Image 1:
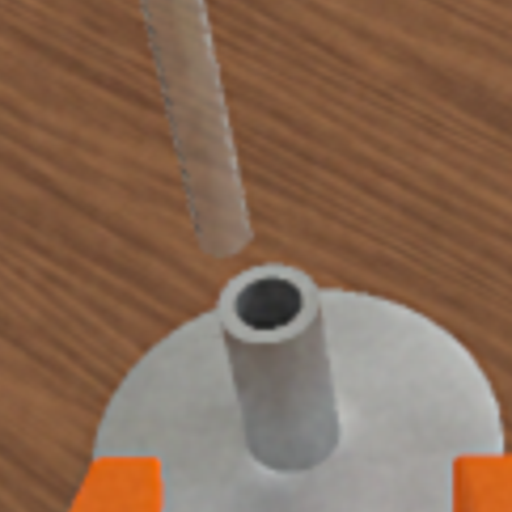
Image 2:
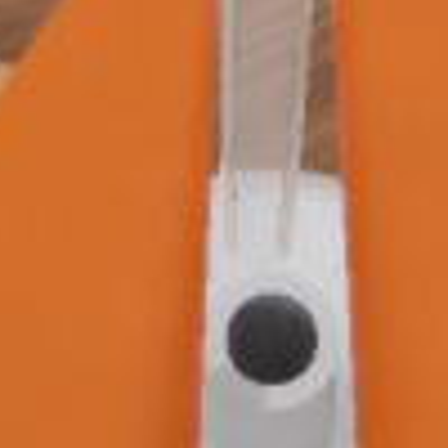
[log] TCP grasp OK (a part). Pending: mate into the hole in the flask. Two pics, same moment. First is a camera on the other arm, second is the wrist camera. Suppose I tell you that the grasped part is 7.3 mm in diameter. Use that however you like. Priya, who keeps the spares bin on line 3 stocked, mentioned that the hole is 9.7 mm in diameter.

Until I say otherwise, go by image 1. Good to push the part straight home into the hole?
No. Shift the part 4.2 mm right and 2.4 mm away from the camera. Then slide it straight in.
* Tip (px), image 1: (224, 236)
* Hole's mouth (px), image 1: (268, 303)
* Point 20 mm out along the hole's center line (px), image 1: (250, 207)
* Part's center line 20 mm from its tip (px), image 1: (200, 128)
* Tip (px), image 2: (256, 235)
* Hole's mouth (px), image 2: (271, 338)
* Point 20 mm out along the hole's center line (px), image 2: (272, 273)
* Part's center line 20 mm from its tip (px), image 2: (260, 156)
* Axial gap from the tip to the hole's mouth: 18.0 mm
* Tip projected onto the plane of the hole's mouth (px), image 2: (256, 295)
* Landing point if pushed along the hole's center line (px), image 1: (242, 322)
